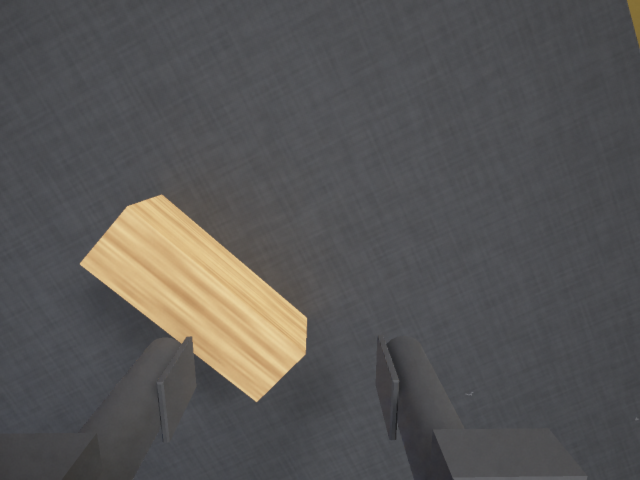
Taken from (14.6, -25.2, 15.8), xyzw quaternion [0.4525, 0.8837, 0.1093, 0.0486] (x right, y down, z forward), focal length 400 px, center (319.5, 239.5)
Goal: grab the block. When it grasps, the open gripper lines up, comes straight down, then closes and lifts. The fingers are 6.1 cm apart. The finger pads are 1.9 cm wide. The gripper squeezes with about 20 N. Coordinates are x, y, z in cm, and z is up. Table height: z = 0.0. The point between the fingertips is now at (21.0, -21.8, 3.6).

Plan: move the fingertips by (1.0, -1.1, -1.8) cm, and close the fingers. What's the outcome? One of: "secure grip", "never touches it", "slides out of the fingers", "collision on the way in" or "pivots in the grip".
secure grip

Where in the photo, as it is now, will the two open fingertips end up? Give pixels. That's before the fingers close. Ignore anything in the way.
(168, 340) and (328, 339)

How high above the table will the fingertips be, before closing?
1.9 cm
